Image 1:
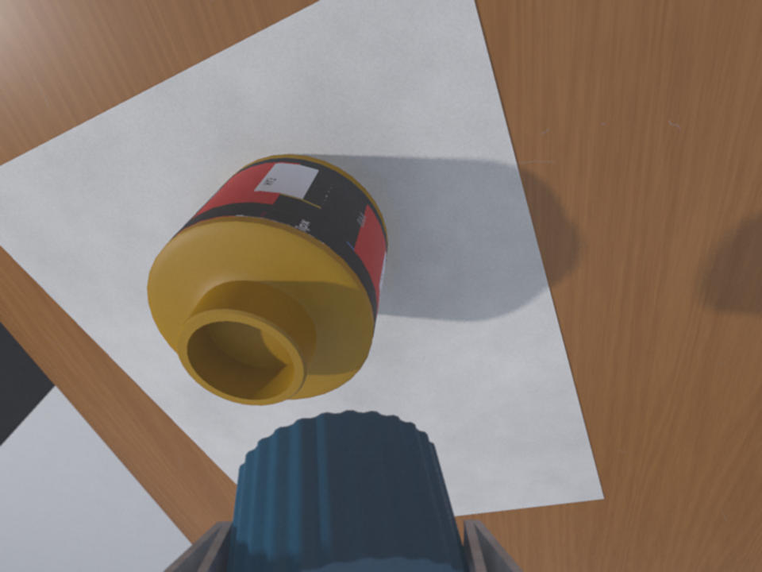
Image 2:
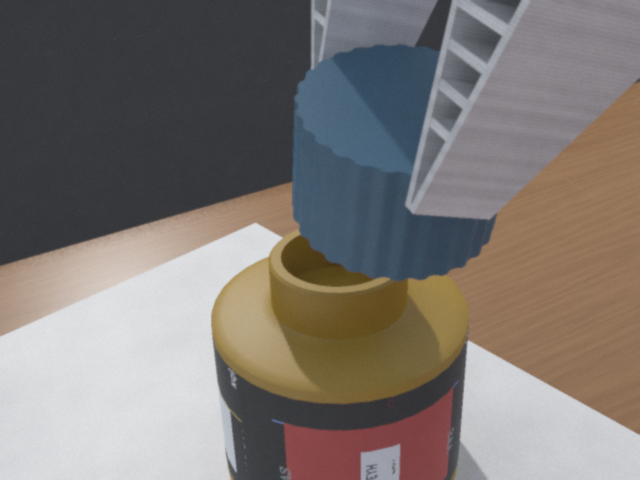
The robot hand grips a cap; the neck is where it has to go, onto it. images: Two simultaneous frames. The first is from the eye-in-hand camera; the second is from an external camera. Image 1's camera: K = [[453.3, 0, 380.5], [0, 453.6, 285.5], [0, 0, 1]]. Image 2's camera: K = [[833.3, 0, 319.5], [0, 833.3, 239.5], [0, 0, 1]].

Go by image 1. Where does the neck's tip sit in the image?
(240, 363)
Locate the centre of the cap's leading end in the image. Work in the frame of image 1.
(340, 474)
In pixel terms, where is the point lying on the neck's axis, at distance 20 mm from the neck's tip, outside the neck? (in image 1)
(210, 424)
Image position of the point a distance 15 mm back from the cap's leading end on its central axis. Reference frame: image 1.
(346, 550)
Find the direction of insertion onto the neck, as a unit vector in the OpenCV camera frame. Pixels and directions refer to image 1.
[0.10, -0.58, 0.81]
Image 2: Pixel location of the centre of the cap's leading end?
(392, 207)
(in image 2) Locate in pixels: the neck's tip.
(338, 254)
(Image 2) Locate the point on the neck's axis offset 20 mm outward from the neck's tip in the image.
(336, 184)
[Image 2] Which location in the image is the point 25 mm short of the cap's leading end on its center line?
(406, 105)
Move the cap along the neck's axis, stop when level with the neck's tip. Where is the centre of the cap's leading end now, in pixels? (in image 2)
(390, 325)
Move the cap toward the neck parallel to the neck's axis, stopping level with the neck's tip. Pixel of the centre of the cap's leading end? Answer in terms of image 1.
(360, 371)
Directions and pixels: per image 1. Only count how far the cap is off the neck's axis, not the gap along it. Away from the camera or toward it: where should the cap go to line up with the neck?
Away from it
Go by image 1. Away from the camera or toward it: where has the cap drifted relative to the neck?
Toward it
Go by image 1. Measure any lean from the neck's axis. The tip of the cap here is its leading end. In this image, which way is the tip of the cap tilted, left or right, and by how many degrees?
Left, 14 degrees
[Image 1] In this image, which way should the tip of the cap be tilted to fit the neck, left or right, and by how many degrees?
Right, 14 degrees
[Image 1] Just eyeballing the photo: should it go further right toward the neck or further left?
It should go further left.
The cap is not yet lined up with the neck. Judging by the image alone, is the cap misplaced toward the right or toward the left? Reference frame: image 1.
Toward the right
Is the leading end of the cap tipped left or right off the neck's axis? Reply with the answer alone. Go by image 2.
Left
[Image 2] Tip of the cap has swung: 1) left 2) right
1
